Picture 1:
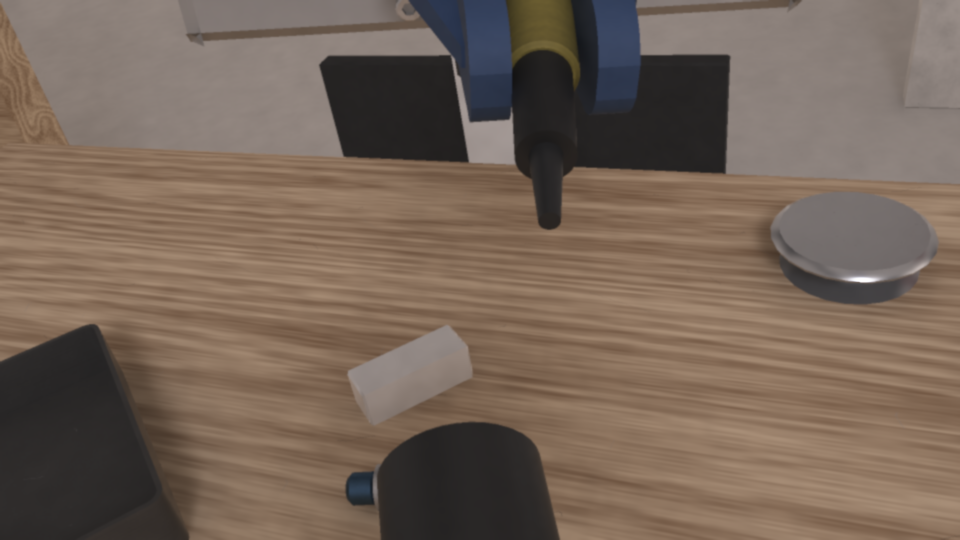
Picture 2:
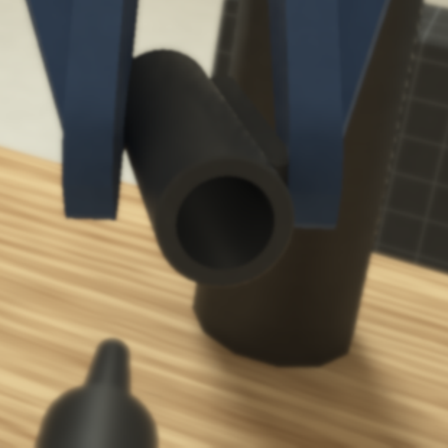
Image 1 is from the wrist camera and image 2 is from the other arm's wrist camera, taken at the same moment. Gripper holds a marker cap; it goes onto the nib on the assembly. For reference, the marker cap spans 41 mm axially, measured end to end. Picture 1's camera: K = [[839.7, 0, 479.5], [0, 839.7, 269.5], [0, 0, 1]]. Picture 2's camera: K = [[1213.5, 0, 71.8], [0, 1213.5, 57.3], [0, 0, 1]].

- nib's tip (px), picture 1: (549, 221)
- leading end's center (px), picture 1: (459, 469)
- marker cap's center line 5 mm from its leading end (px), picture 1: (468, 530)
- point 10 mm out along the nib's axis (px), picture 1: (553, 294)
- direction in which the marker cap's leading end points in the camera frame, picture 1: [-0.15, -0.68, 0.72]
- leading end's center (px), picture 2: (225, 223)
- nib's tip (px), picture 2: (112, 354)
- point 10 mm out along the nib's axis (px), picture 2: (123, 291)
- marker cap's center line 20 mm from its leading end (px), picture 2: (189, 152)
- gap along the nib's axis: 2.75 cm
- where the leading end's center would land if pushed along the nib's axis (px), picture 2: (231, 372)
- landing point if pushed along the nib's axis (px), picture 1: (470, 227)
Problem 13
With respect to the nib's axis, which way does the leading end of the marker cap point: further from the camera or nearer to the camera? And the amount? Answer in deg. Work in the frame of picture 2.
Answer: 0°
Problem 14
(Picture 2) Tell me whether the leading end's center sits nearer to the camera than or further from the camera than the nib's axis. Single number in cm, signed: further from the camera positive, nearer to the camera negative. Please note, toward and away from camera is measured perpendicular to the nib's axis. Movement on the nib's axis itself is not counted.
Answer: 0.06
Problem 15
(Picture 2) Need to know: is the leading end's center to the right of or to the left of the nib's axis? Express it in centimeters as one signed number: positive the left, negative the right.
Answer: -0.77
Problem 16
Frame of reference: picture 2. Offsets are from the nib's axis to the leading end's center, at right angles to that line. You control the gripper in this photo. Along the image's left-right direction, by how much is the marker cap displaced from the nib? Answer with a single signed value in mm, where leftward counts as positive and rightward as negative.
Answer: -7.7 mm
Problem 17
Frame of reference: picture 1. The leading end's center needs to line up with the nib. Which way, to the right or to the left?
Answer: right
